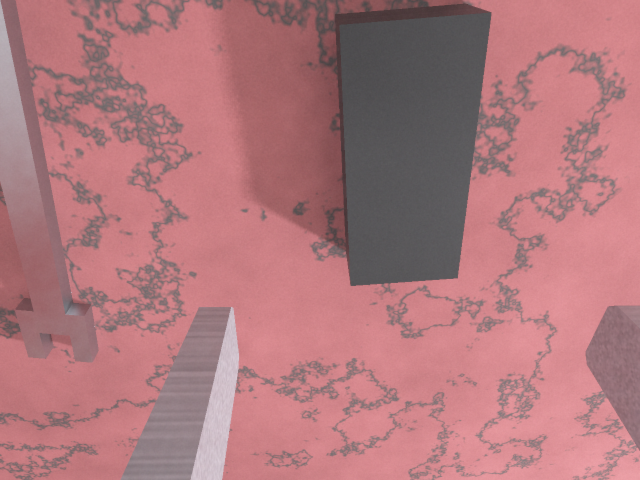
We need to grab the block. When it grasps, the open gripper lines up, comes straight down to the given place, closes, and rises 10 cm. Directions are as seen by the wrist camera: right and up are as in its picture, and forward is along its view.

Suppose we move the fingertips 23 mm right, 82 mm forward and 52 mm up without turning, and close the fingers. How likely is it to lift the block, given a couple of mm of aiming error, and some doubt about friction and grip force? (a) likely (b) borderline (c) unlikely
a

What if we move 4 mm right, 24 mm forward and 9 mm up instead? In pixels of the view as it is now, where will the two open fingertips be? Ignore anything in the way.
(270, 278) and (554, 277)

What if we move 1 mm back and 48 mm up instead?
(235, 95) and (598, 99)

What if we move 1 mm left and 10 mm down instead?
(233, 381) and (593, 377)

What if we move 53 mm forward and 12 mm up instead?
(267, 261) and (496, 261)

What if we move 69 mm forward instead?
(272, 292) and (478, 291)

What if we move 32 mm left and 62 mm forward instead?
(178, 294) and (395, 294)

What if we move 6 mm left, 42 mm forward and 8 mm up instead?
(242, 277) and (491, 276)
